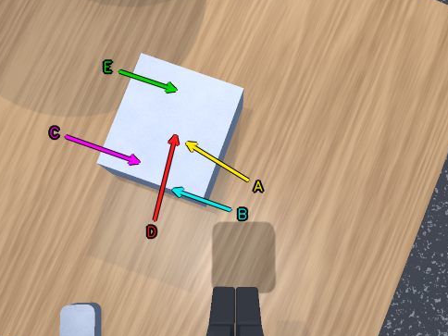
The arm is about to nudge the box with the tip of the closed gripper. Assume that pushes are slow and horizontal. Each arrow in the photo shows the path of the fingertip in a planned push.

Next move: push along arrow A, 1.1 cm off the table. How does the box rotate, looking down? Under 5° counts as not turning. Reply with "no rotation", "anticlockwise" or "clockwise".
no rotation
